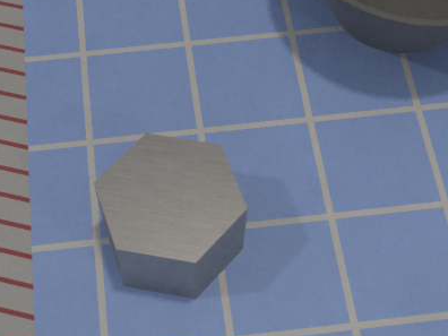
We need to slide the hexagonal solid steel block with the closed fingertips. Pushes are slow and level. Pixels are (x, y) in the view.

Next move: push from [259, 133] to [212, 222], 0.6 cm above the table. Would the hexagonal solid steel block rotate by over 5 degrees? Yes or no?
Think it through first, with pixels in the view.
In the view, it goes mostly down.
The center of mass is at [171, 217]. Projected to the push's height, it's at [172, 231].
The push's line passes right of the center of mass.
Pushing down, right of the center of mass, turns it clockwise.
Answer: Yes
